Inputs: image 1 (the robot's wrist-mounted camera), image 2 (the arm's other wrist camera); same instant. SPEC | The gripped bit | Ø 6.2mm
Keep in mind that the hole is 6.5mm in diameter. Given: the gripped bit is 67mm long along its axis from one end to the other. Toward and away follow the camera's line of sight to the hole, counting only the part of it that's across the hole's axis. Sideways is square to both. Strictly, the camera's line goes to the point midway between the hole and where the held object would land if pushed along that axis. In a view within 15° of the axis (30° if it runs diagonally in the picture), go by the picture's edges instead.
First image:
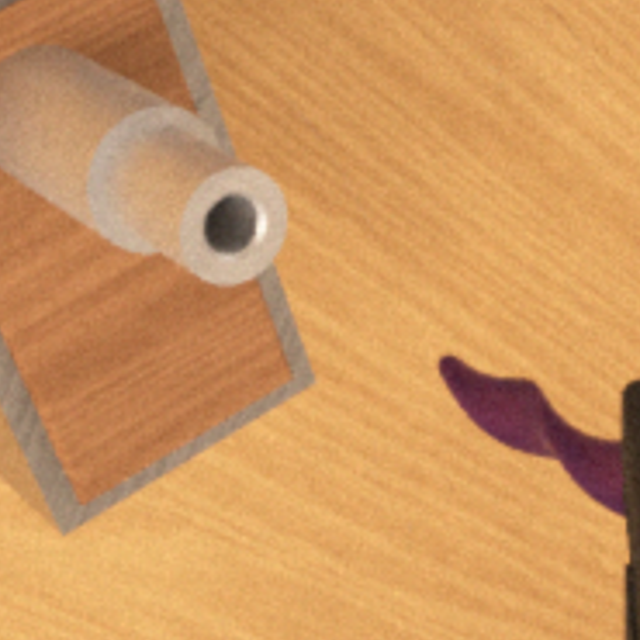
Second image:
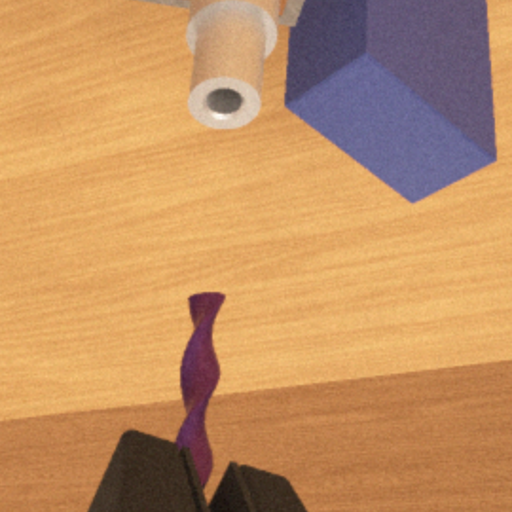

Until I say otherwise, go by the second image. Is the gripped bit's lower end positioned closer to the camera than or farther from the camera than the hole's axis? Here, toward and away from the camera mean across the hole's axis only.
Closer
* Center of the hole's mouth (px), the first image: (234, 226)
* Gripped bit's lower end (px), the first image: (459, 377)
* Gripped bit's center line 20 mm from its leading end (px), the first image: (596, 458)
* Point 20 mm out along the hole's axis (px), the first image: (333, 285)
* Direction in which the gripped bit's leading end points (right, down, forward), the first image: [-0.57, -0.38, 0.73]
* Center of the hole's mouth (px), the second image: (223, 103)
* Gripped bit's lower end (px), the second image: (207, 297)
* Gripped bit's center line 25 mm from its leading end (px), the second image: (194, 434)
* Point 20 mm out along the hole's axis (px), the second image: (214, 187)
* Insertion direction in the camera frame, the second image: [0.18, -0.84, 0.51]
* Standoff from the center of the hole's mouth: 45 mm
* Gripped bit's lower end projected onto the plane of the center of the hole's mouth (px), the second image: (228, 96)
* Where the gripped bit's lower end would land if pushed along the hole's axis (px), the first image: (218, 232)
